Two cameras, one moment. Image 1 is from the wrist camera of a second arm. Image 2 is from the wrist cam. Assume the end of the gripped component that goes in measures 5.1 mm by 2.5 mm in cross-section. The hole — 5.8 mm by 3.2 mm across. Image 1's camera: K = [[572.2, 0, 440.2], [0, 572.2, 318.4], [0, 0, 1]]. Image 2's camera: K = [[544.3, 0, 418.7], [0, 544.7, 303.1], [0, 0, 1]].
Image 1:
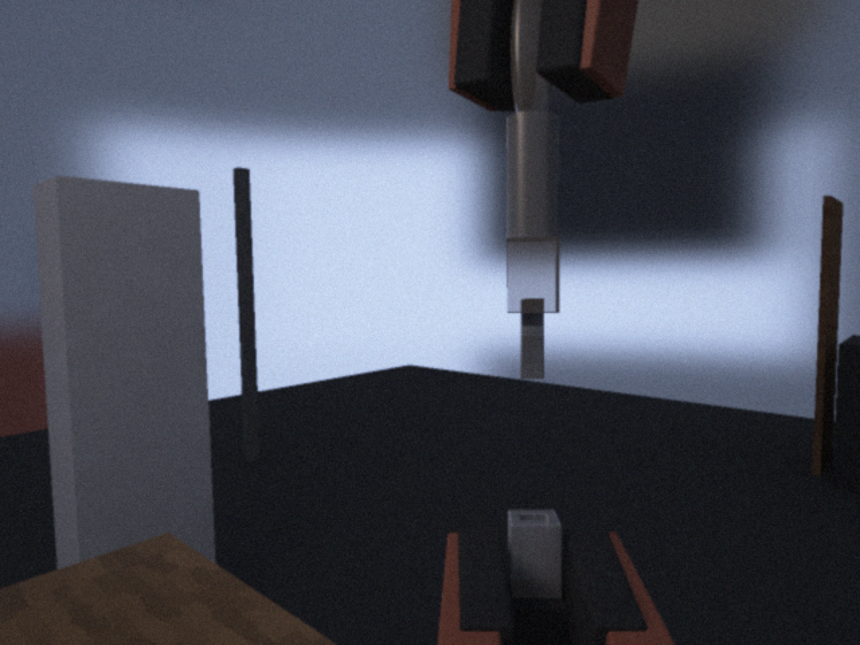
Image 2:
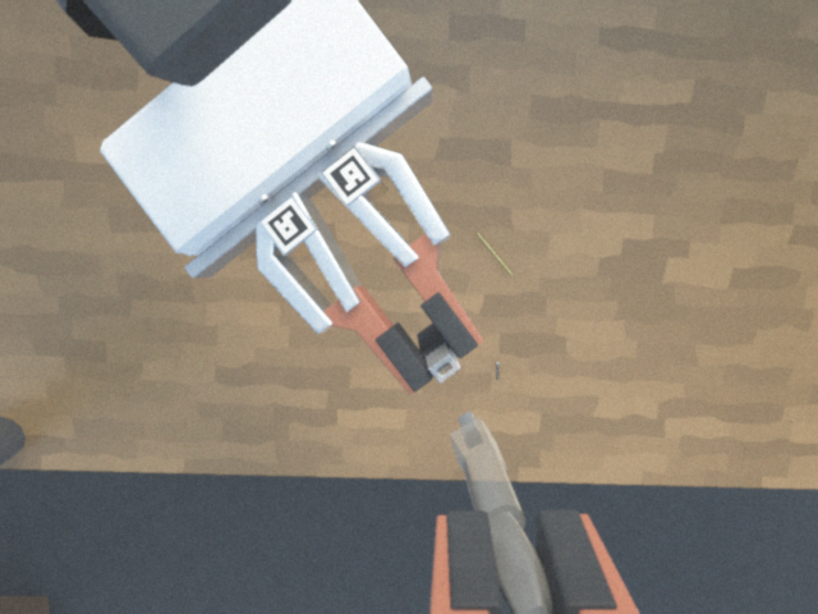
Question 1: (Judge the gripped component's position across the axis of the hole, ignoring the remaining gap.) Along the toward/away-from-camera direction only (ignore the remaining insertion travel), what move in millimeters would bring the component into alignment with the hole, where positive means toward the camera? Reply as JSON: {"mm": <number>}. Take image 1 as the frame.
{"mm": 8.5}
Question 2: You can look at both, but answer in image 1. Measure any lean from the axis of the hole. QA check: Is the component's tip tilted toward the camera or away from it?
The tip is tilted 2° toward the camera.
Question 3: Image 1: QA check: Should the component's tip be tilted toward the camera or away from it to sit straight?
The tip should be tilted 2° away from the camera.
